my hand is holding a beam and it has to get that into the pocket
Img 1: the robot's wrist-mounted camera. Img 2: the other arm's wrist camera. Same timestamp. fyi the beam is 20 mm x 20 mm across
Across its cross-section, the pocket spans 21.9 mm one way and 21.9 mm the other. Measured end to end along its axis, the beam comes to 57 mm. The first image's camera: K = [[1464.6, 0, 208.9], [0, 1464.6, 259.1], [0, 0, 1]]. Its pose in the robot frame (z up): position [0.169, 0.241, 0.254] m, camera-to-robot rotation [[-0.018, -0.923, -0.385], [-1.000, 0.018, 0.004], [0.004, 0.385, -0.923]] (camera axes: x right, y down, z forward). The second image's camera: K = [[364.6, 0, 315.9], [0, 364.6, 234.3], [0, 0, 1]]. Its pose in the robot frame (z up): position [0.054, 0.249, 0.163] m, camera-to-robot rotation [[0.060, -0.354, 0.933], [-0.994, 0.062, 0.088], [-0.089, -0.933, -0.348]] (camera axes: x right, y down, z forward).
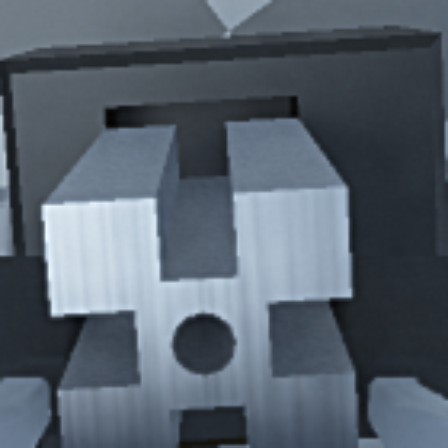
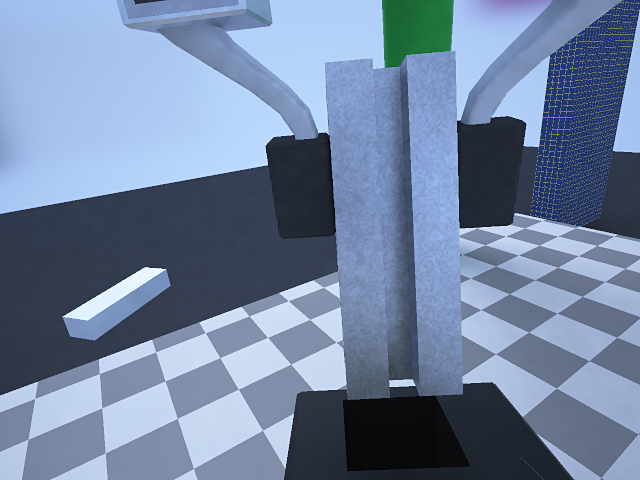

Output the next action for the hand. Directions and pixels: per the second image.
It's lined up and straight, so push it straight in.
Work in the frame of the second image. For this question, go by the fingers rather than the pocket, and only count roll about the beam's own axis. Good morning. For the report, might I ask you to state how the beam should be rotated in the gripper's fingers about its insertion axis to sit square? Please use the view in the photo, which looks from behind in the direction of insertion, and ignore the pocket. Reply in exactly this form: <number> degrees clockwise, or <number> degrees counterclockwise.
4 degrees clockwise
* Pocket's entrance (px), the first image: (206, 197)
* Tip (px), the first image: (206, 219)
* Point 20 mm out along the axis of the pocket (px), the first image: (206, 224)
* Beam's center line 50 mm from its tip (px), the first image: (204, 322)
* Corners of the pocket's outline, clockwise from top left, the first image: (103, 107), (297, 95), (307, 286), (117, 297)
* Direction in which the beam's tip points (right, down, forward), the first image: [0.00, -0.18, 0.98]
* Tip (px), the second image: (394, 368)
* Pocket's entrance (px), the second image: (397, 428)
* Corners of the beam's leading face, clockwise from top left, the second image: (343, 348), (431, 344), (462, 394), (347, 399)
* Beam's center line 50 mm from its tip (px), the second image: (382, 112)
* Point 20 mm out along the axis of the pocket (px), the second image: (392, 337)
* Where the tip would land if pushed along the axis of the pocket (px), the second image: (397, 429)
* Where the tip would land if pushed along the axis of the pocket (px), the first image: (207, 201)
